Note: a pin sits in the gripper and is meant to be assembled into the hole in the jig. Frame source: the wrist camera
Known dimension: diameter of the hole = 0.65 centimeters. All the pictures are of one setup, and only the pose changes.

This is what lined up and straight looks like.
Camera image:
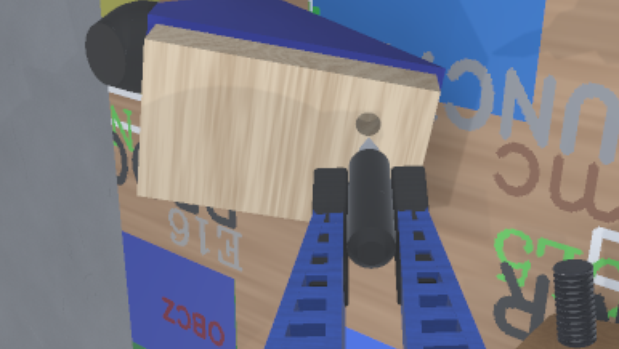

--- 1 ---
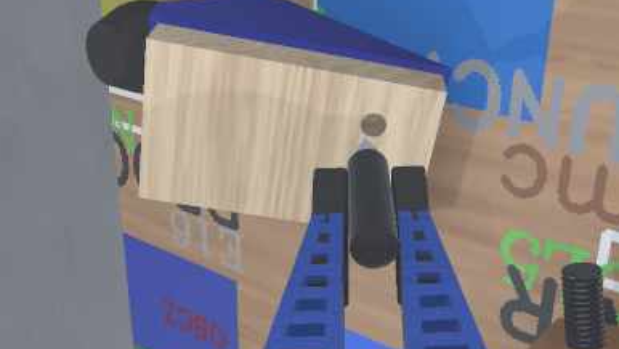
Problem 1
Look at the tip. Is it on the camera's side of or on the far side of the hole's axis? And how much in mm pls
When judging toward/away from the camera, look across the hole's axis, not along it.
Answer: 1 mm to the far side
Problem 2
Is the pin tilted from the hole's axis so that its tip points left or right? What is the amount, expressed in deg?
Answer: 1.5° left
